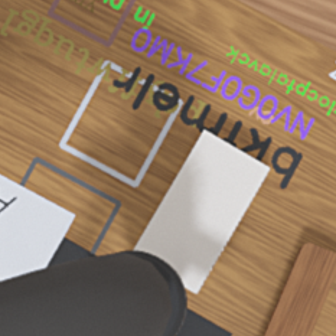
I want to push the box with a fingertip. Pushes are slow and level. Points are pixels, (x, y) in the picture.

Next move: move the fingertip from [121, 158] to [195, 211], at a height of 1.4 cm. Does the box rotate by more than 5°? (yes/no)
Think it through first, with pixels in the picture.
In the picture, it goes mostly right.
The center of mass is at [200, 213].
The push's line passes through the center of mass.
Pushing right, through the center of mass, slides it with almost no turn.
Answer: no
